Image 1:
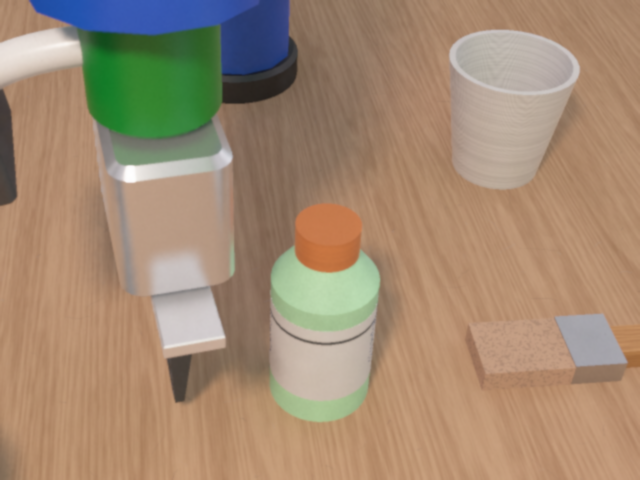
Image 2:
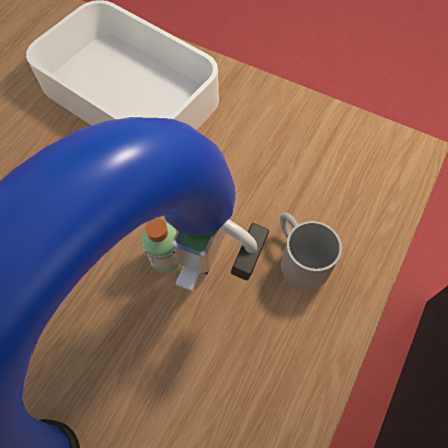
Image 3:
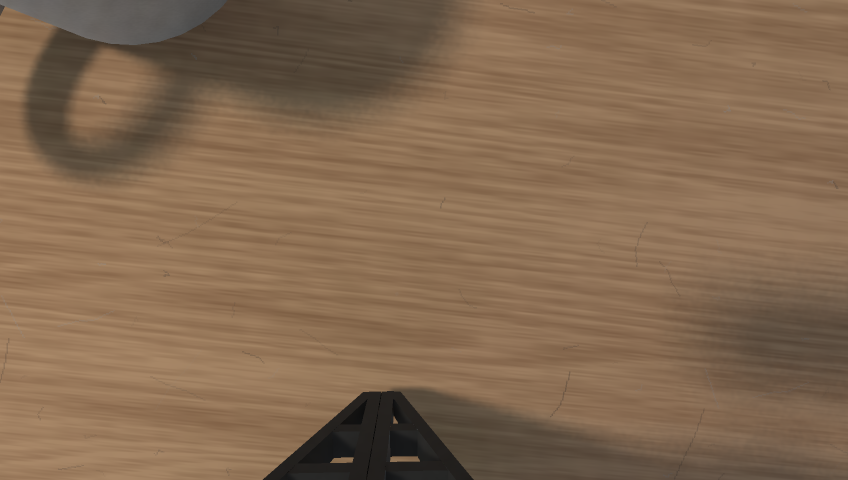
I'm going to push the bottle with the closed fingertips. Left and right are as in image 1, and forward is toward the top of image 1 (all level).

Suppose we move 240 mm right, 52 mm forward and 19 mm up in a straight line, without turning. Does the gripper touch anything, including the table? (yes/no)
yes
